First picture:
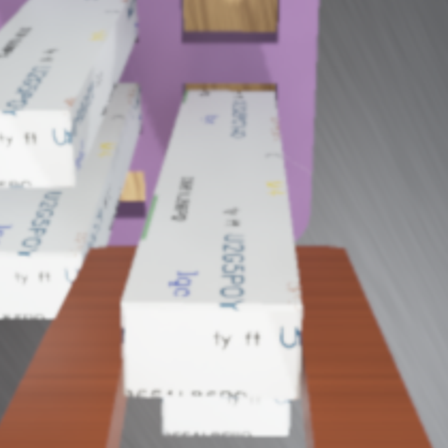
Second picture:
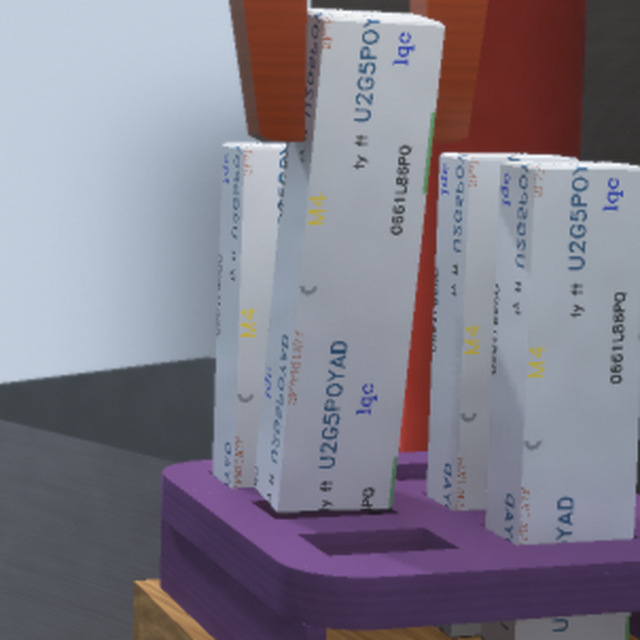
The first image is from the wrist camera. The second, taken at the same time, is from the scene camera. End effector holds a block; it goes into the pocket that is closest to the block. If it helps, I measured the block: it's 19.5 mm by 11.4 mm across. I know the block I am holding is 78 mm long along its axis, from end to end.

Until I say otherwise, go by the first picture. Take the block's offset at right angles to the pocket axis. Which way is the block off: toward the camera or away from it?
Away from the camera, 0.9 mm.
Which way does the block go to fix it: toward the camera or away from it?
Toward the camera, 0.9 mm.
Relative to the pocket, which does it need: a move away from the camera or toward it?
toward
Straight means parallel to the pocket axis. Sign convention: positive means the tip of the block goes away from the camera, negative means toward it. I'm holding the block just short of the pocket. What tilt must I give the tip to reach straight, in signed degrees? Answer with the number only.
-8
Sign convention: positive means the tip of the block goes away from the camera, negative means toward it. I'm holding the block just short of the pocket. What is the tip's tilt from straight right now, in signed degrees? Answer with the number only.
8
